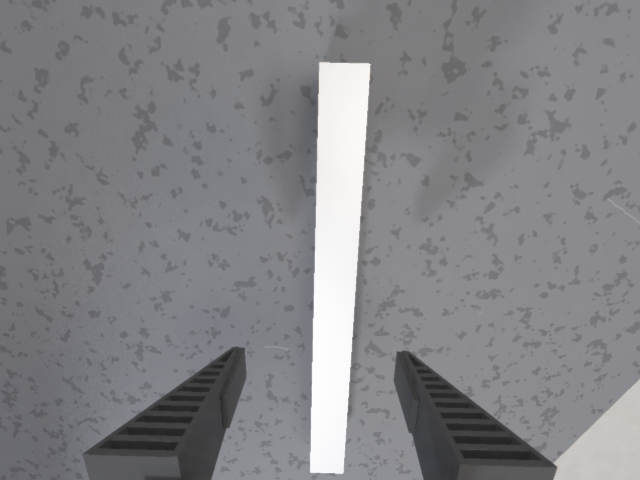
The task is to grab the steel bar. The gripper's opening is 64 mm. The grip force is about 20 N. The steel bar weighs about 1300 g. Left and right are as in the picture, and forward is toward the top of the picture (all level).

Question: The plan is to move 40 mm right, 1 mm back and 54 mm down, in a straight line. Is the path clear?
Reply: No
